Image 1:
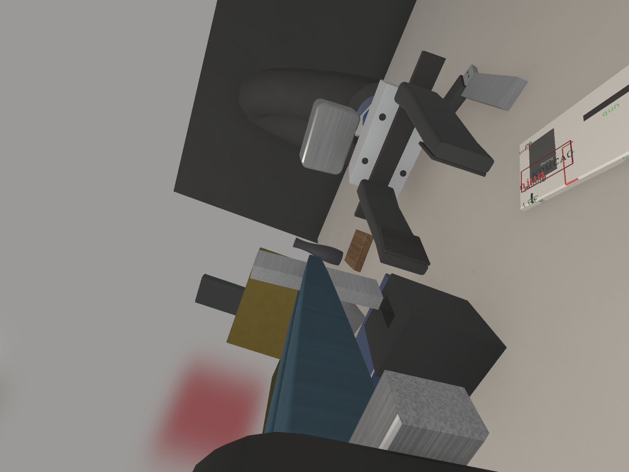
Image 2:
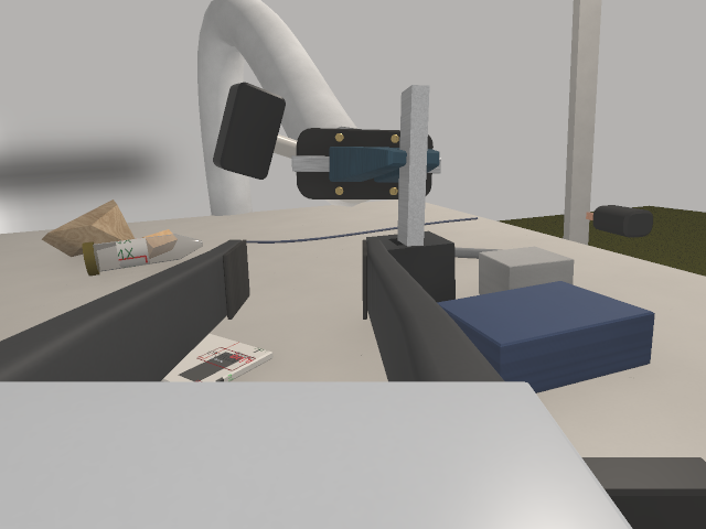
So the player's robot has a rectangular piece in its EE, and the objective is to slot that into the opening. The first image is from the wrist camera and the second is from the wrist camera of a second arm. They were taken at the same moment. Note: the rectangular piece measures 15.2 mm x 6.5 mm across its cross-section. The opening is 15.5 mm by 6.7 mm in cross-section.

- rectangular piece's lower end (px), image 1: (377, 294)
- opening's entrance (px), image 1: (387, 311)
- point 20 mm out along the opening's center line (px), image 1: (343, 296)
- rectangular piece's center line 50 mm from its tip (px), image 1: (271, 267)
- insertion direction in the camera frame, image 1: [0.93, 0.34, 0.10]
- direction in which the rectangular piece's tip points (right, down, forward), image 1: [0.96, 0.26, 0.10]
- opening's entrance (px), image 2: (400, 241)
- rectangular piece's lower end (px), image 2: (409, 242)
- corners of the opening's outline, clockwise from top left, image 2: (388, 239), (402, 237), (412, 243), (397, 245)
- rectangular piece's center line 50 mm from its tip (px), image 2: (414, 111)
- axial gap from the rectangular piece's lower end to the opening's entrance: 1.7 mm
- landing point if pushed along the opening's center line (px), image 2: (410, 247)
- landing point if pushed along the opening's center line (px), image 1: (380, 295)

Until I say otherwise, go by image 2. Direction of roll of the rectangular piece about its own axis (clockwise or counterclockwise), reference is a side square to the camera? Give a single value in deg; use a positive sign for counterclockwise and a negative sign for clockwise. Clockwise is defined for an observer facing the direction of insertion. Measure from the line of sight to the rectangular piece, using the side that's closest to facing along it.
16

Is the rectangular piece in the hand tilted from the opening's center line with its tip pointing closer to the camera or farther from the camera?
closer

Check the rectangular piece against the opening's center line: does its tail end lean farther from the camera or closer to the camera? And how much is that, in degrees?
farther, 3 degrees

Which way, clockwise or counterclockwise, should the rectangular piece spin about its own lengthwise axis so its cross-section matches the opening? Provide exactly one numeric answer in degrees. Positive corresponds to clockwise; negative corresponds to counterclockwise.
-1

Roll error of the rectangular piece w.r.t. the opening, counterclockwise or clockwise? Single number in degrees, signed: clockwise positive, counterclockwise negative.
1

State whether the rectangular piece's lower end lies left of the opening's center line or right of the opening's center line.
right

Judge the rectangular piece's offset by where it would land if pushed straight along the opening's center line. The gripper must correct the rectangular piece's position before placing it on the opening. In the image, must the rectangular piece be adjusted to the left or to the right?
To the left

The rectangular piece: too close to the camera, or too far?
Too close

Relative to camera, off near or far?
Near

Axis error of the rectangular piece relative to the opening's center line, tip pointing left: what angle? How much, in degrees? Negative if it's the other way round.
4

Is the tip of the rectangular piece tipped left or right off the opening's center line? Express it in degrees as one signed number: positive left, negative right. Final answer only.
4

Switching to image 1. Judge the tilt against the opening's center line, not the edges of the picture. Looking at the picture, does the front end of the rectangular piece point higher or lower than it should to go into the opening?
higher

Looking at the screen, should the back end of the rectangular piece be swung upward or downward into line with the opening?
upward
